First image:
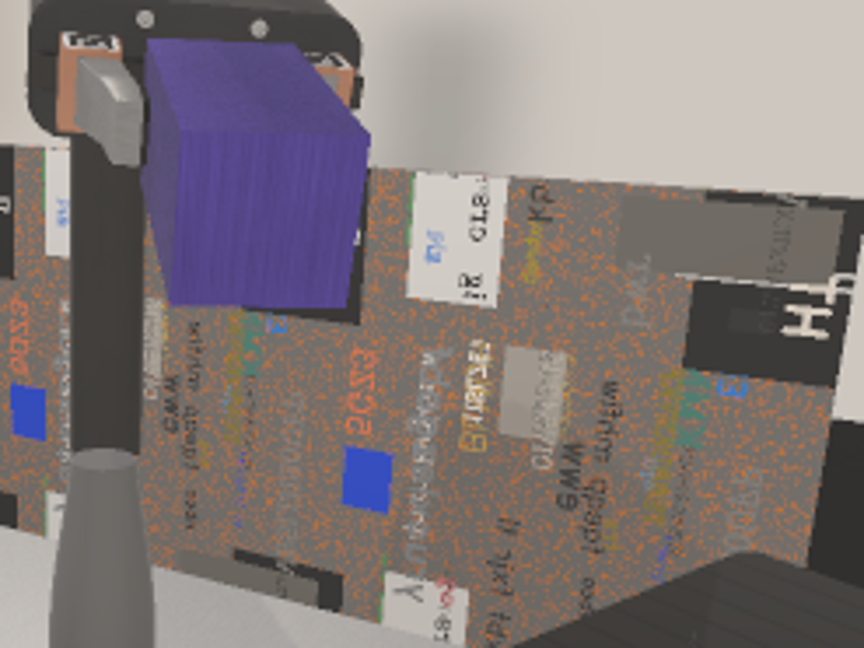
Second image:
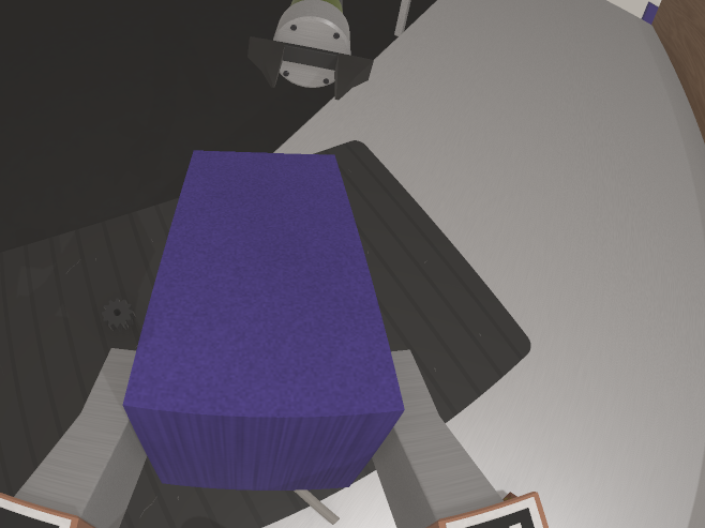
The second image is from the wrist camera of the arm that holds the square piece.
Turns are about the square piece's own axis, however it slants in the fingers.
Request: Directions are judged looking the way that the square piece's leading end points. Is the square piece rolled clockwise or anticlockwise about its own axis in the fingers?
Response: clockwise
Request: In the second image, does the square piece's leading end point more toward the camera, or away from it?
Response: away
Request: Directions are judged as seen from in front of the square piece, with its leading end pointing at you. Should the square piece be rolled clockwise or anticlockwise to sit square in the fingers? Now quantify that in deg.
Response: 2° clockwise
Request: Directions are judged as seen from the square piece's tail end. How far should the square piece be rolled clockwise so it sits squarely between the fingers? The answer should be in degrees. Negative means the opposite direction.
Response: -2
